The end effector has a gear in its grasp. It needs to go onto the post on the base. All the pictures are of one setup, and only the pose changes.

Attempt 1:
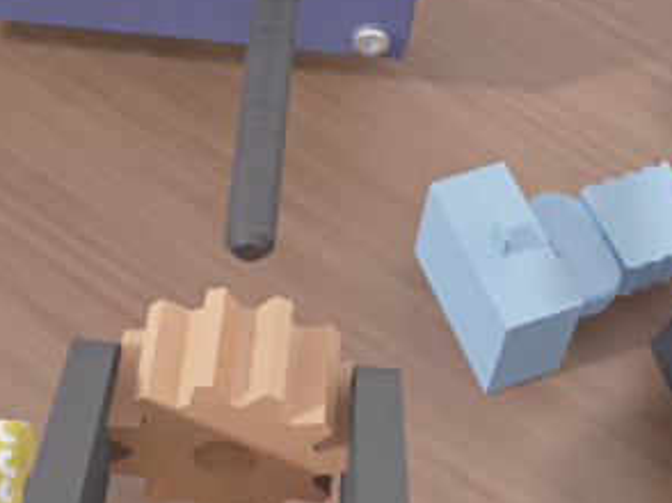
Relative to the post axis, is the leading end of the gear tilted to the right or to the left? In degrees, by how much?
1 degree right

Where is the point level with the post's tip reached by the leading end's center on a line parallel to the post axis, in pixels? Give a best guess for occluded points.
(248, 252)

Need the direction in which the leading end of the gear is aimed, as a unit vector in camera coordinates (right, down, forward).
[0.07, -0.65, 0.76]

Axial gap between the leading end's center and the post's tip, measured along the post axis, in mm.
13 mm

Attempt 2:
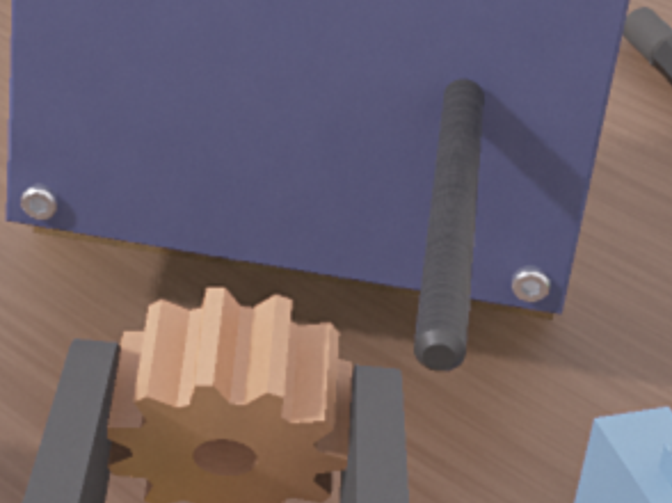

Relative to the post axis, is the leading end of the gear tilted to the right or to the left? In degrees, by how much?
6 degrees left

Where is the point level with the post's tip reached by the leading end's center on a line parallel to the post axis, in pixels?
(249, 310)

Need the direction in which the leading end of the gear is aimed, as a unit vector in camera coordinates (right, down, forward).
[0.05, -0.64, 0.77]

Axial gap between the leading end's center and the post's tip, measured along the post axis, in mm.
8 mm

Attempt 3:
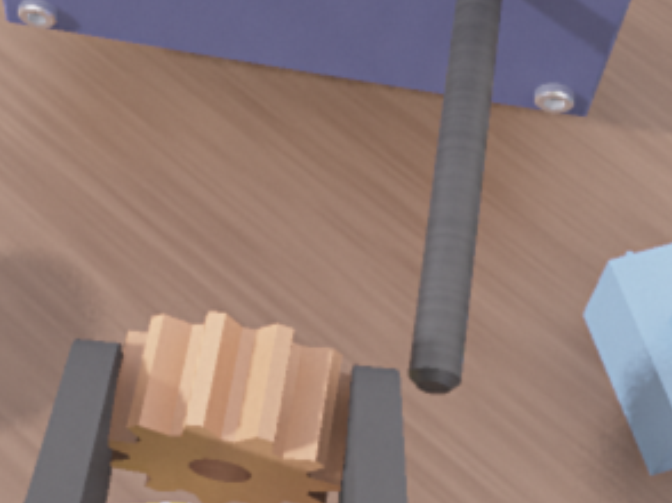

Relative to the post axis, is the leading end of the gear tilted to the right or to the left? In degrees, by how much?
0 degrees

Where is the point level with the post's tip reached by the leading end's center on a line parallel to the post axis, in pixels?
(244, 342)

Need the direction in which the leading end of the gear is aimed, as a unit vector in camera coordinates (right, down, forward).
[0.15, -0.80, 0.59]

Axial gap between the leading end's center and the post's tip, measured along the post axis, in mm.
2 mm

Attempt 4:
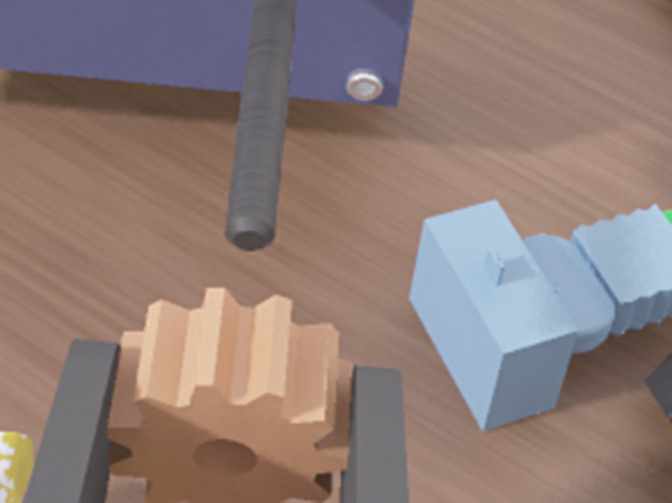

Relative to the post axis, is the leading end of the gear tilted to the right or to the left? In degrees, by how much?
0 degrees

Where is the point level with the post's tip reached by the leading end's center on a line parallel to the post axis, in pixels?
(249, 240)

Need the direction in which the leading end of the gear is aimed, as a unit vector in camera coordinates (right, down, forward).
[0.05, -0.64, 0.77]

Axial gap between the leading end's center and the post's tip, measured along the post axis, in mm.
16 mm

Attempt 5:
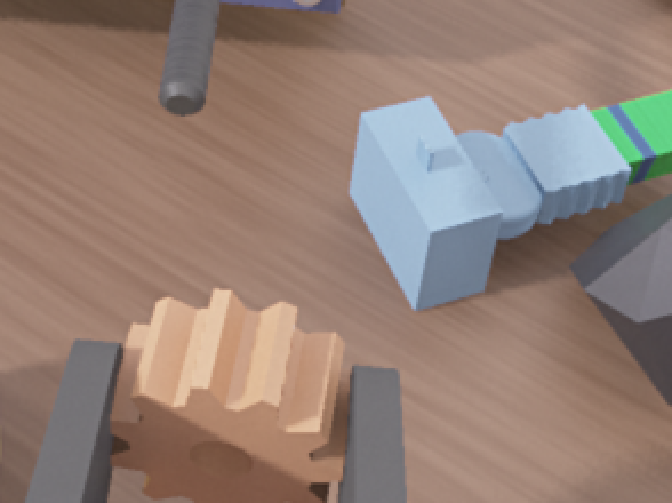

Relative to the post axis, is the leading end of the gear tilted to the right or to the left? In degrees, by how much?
5 degrees right

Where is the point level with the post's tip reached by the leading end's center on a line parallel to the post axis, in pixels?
(267, 122)

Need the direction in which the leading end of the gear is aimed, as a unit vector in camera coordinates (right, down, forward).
[0.15, -0.65, 0.74]

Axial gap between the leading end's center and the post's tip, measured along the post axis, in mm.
34 mm

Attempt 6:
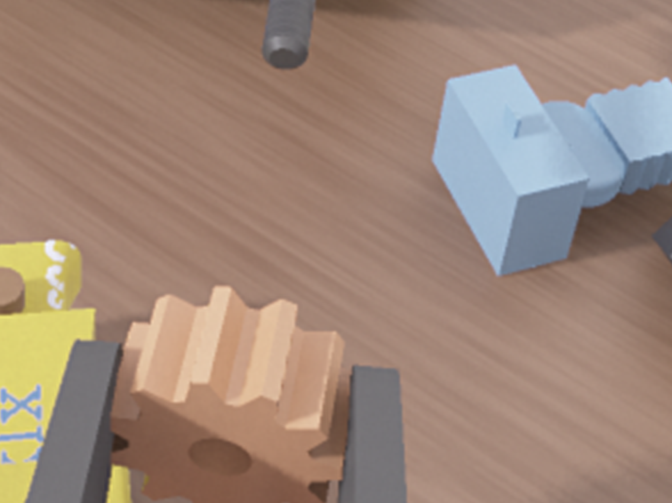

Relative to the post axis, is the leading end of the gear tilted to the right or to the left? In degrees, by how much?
4 degrees right

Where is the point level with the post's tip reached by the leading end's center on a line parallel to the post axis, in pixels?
(281, 84)

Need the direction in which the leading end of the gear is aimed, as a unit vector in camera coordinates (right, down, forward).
[0.15, -0.63, 0.76]

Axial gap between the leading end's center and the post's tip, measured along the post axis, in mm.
41 mm

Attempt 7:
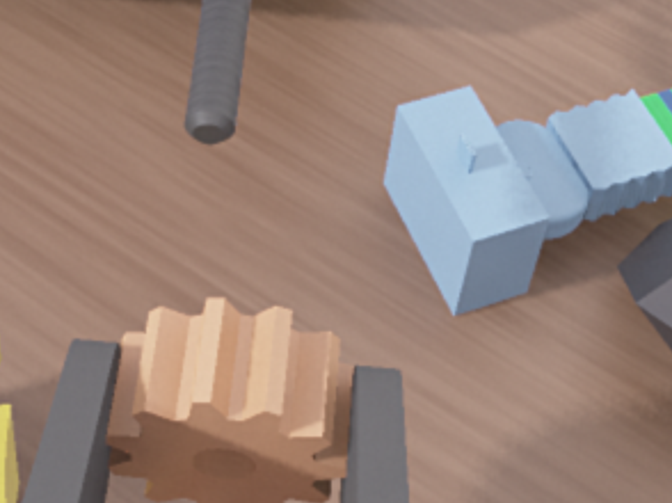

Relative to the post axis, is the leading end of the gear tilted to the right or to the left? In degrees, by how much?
1 degree right

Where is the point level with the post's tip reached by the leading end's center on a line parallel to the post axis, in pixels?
(255, 184)

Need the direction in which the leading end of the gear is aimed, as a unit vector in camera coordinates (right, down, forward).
[0.08, -0.72, 0.69]

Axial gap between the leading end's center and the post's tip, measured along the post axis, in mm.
22 mm

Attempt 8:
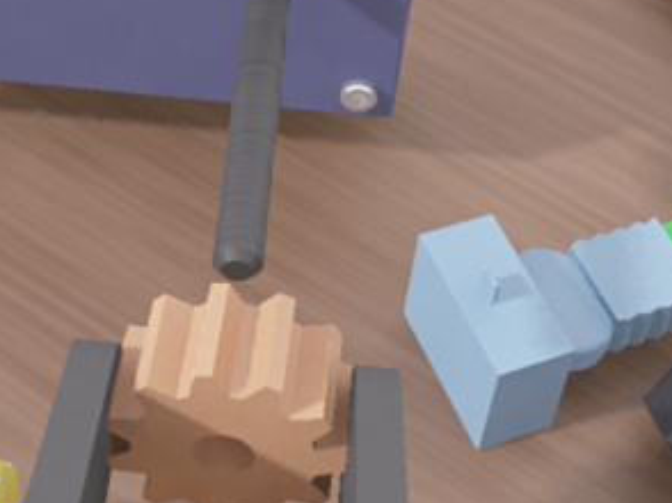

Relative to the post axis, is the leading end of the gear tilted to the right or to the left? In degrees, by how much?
3 degrees right

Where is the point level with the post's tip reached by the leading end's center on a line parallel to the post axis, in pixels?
(248, 275)

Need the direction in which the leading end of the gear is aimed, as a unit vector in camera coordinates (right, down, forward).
[0.10, -0.61, 0.79]

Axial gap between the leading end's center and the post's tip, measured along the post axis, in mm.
11 mm
